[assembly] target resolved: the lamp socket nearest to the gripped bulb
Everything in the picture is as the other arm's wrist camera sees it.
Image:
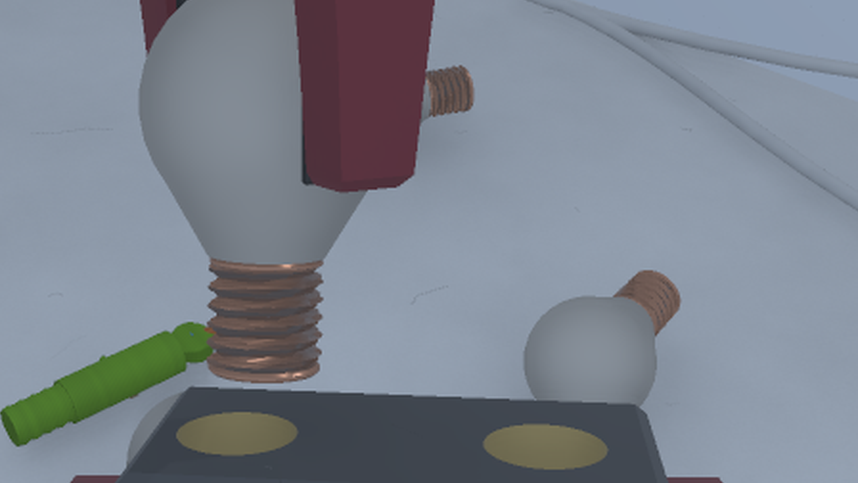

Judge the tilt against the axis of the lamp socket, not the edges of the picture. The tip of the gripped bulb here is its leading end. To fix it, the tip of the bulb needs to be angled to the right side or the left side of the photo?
It needs to be angled to the right side.

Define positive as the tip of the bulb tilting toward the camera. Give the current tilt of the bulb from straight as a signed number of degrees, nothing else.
4

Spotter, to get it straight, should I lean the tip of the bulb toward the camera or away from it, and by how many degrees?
Away from the camera, 4°

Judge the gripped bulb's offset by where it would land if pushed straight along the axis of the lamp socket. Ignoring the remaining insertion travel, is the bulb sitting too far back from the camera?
Yes.

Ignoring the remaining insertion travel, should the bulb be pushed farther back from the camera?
No.

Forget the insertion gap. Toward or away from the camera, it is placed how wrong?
Too far away from the camera

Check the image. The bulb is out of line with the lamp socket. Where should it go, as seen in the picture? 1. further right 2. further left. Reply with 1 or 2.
2
